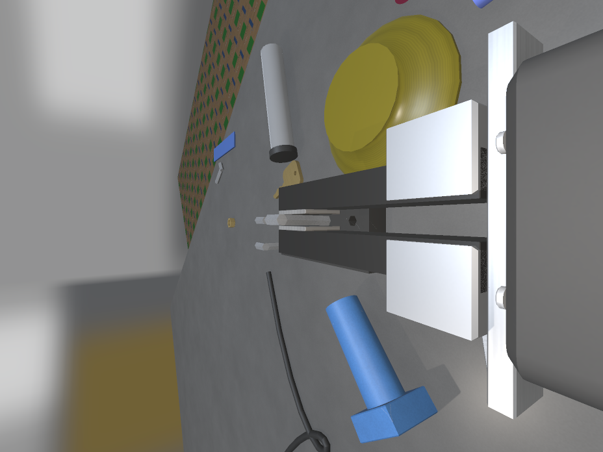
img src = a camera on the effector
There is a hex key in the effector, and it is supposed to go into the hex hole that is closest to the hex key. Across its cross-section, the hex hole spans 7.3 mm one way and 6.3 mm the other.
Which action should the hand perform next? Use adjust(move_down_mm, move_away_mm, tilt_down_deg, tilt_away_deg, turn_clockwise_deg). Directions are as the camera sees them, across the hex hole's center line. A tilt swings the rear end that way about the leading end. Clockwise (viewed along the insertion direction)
adjust(0.1, 0.1, 1, -1, 0)
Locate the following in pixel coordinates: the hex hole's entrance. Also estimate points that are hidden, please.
(352, 220)
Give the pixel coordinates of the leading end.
(327, 220)
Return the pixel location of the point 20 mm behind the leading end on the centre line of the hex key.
(299, 220)
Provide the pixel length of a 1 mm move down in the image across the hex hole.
1.6
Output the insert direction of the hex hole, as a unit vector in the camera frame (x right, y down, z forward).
[0.85, 0.00, 0.52]
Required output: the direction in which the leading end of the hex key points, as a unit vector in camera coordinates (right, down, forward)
[0.86, 0.02, 0.51]
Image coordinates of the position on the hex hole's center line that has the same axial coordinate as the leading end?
(327, 220)
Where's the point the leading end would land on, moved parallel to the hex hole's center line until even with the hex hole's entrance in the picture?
(352, 220)
